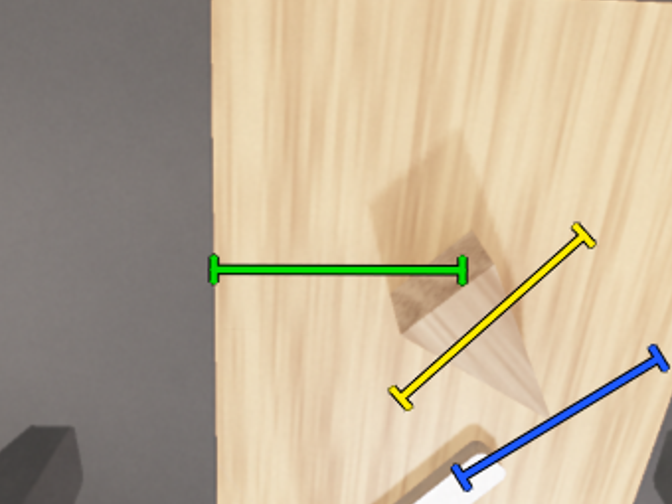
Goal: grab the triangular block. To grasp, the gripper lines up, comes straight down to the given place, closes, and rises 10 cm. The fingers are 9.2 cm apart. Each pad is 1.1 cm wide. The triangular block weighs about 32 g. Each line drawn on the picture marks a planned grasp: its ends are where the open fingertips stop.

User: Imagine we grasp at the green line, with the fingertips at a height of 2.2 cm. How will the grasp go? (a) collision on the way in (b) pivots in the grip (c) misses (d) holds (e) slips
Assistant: a
